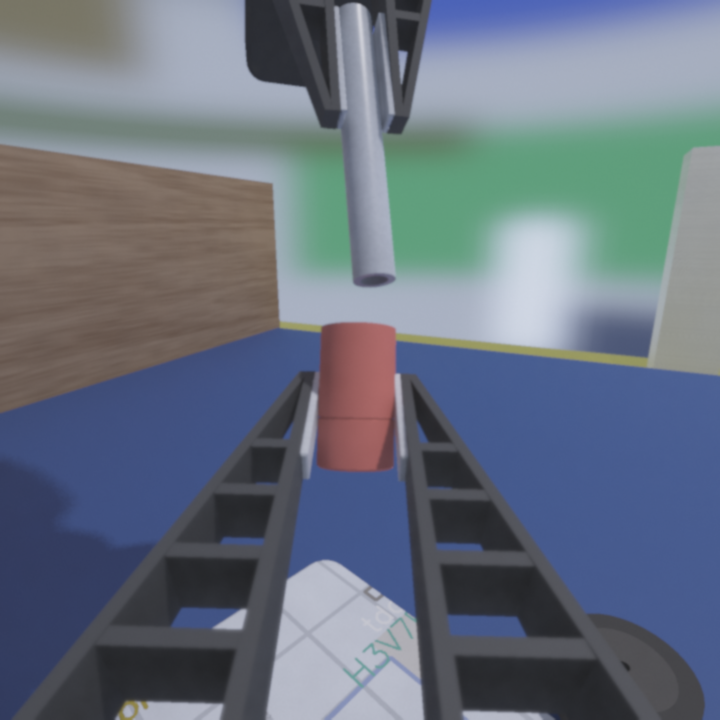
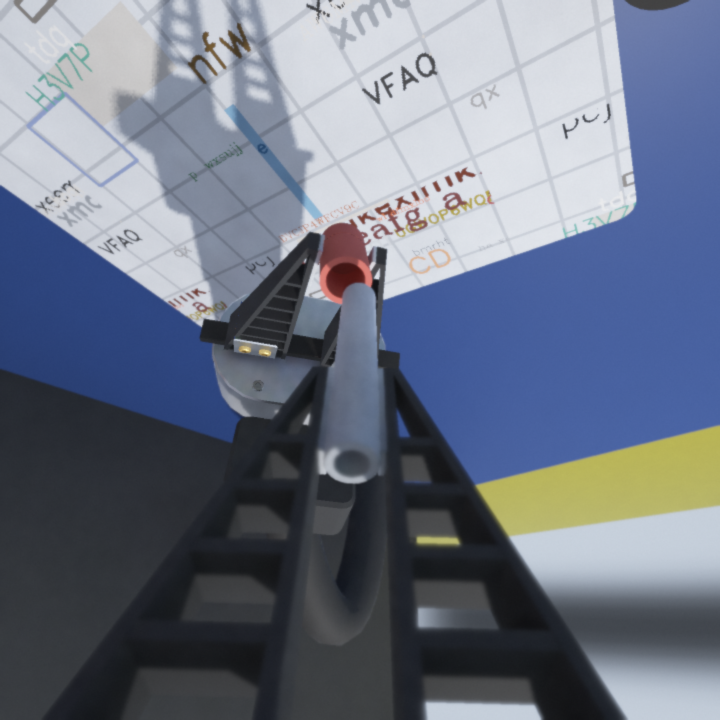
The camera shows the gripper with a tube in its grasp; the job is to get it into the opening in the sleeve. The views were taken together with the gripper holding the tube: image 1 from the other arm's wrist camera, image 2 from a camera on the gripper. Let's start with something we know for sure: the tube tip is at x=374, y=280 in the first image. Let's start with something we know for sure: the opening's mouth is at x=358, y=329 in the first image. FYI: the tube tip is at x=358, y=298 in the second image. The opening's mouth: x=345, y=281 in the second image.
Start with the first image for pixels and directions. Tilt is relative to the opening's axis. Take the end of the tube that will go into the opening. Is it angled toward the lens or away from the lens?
Toward the lens
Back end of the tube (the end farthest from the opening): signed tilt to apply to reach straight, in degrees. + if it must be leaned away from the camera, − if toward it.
-3.1°
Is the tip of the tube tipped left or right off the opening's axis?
right
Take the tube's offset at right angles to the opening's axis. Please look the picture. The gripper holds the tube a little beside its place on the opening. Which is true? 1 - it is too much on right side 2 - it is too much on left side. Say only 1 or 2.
1
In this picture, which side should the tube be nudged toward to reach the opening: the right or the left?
It should be nudged toward the left.
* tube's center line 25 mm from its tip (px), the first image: x=363, y=154
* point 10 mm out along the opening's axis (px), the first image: x=359, y=274
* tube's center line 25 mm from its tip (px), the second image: x=356, y=352
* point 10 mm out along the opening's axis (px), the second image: x=347, y=300
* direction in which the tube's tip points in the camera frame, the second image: [0.02, -0.53, 0.85]
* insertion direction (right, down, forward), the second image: [-0.07, -0.59, 0.80]
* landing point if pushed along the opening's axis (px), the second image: x=356, y=280
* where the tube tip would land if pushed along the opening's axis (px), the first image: x=373, y=330
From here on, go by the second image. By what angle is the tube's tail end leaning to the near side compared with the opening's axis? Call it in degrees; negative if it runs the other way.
5.0
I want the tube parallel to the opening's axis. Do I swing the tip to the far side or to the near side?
near side
